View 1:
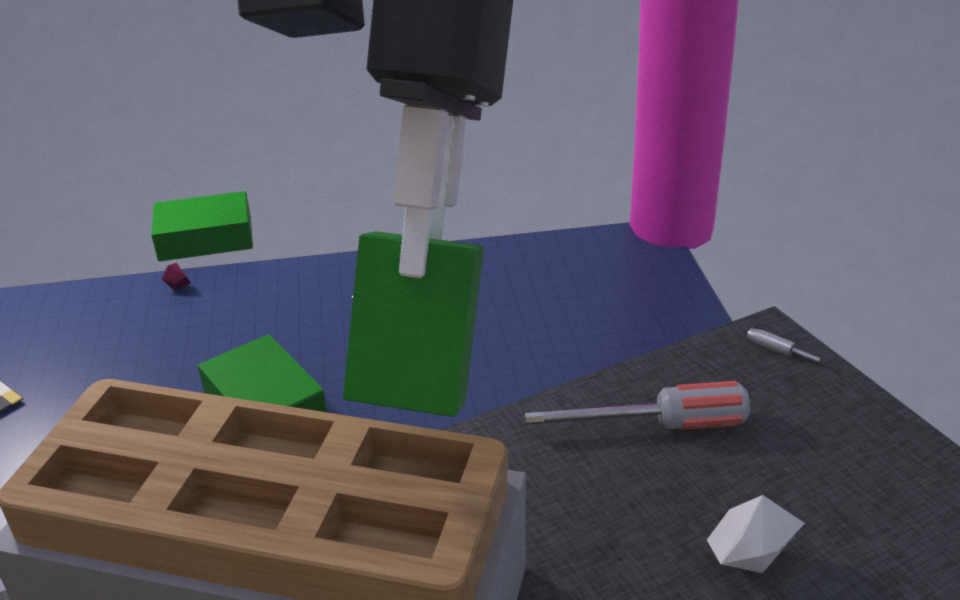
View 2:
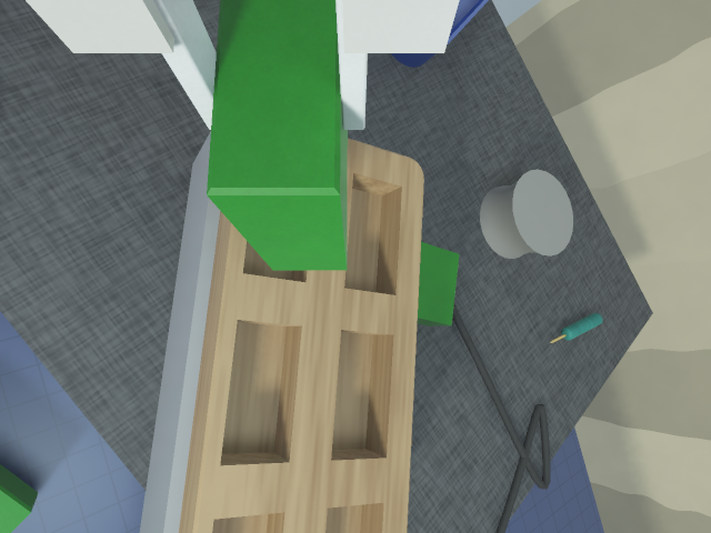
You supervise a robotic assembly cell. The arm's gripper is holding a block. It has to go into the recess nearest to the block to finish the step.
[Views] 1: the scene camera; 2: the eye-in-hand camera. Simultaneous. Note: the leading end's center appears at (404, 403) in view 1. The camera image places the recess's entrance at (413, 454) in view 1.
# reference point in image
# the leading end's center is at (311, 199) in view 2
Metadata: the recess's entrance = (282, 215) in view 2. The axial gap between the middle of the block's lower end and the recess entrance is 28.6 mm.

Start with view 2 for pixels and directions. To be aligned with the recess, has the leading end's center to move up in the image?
Yes
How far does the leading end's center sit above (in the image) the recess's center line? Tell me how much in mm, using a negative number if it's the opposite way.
-2
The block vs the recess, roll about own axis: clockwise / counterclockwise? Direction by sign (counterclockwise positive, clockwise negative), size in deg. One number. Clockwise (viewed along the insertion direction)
4
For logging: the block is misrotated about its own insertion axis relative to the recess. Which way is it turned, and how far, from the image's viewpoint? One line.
counterclockwise 4 degrees
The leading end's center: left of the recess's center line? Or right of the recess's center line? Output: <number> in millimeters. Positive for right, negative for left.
0
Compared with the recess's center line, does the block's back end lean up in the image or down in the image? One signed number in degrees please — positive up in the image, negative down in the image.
4
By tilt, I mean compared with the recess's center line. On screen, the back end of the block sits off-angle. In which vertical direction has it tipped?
Up
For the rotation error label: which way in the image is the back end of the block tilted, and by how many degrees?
Left, 28°
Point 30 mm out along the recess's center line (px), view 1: (408, 401)
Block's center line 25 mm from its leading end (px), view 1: (411, 343)
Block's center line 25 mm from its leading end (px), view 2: (303, 168)
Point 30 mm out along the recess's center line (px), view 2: (314, 194)
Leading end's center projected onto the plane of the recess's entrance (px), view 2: (281, 218)
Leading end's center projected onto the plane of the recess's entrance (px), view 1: (409, 453)
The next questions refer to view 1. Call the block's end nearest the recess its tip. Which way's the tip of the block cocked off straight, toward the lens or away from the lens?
Toward
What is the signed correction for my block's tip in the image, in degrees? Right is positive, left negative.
11°
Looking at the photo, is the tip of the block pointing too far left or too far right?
It's pointing too far left.
